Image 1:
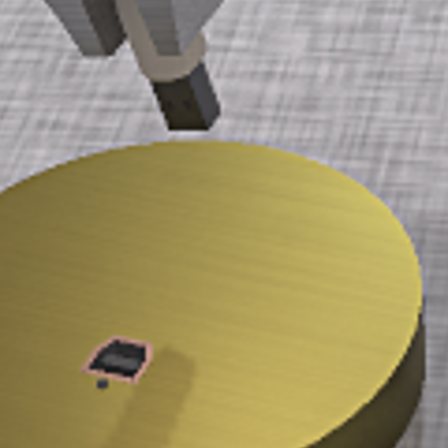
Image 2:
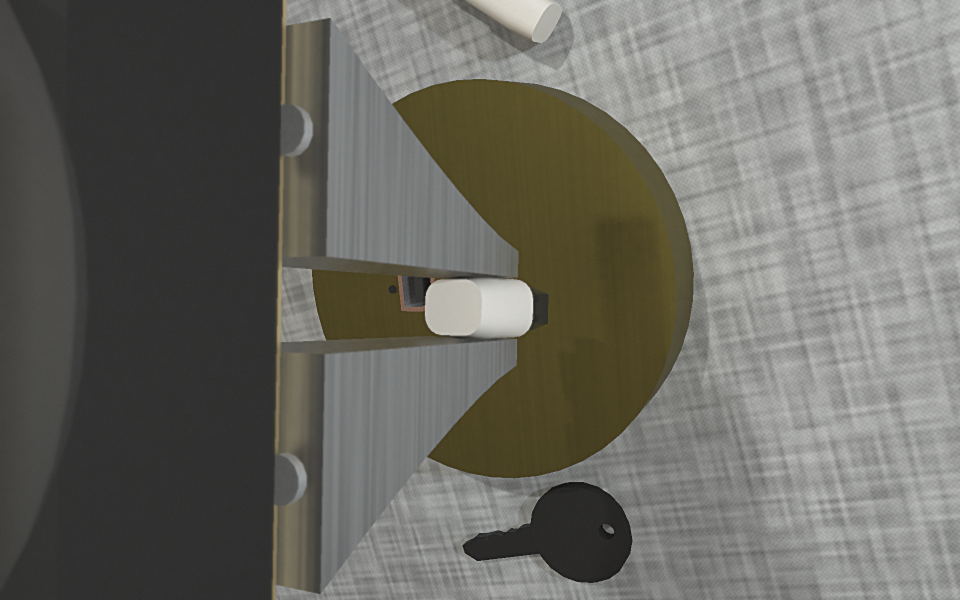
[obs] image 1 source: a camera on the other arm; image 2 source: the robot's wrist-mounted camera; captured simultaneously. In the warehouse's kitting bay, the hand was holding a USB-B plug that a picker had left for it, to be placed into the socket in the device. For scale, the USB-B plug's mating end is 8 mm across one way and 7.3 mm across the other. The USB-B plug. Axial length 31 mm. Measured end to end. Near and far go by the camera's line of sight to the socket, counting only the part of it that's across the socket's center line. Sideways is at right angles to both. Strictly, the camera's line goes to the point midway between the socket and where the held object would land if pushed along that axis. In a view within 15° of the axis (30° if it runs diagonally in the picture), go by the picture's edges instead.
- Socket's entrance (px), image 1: x=120, y=358
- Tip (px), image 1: x=198, y=119
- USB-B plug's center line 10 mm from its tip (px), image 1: x=179, y=71
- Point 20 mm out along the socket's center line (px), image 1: x=102, y=267
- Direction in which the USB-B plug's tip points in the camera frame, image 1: [0.24, 0.77, 0.59]
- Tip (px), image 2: x=530, y=308
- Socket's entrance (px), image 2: x=417, y=289
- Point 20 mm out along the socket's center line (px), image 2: x=369, y=306
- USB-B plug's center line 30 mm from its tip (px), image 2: x=454, y=307
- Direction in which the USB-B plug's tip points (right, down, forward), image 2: [0.44, 0.01, 0.90]
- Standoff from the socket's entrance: 0.0221 m
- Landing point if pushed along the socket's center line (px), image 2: x=570, y=287
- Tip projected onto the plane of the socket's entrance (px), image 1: x=213, y=218
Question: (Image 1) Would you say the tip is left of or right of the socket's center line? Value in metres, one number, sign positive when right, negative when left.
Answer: 0.0199
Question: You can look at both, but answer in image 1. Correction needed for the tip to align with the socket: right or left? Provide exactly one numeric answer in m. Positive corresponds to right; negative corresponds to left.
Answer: -0.0199
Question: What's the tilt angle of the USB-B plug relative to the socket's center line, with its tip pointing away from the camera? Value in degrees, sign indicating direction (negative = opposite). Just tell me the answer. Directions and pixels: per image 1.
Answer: -7
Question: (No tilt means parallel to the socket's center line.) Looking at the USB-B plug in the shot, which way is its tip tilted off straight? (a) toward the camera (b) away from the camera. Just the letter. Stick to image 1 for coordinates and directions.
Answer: a
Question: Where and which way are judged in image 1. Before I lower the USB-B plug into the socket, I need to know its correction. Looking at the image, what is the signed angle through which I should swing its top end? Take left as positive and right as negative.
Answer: -11°
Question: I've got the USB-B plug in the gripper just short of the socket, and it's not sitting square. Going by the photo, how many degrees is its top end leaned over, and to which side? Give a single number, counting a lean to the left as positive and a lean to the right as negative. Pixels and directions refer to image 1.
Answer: 11°
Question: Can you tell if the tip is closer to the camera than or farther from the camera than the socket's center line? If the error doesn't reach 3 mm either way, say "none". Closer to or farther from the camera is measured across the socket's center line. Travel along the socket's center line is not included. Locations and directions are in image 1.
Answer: Farther
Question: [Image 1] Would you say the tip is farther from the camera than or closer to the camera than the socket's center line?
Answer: Farther
